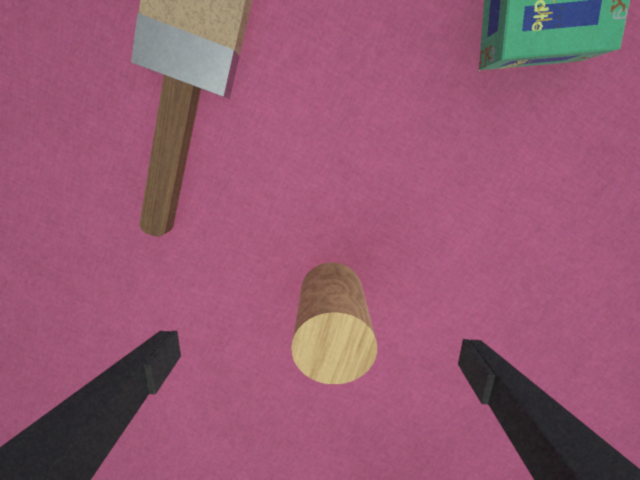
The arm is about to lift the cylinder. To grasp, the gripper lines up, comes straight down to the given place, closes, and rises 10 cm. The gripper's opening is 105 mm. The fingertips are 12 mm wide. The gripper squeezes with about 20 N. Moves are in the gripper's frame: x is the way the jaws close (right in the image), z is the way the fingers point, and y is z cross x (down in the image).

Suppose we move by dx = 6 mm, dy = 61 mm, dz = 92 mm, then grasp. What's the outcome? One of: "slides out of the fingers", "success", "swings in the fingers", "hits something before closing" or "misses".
slides out of the fingers

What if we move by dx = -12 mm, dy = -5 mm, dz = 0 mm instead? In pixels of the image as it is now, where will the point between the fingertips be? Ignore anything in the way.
(286, 333)

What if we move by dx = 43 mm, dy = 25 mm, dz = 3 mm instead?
(423, 396)

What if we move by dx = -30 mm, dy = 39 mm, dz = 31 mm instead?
(260, 370)

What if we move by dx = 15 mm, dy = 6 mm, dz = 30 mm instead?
(352, 317)

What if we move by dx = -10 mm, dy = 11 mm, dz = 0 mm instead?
(291, 369)

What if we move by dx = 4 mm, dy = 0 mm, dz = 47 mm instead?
(327, 289)

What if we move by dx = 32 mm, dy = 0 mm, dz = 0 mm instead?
(403, 349)
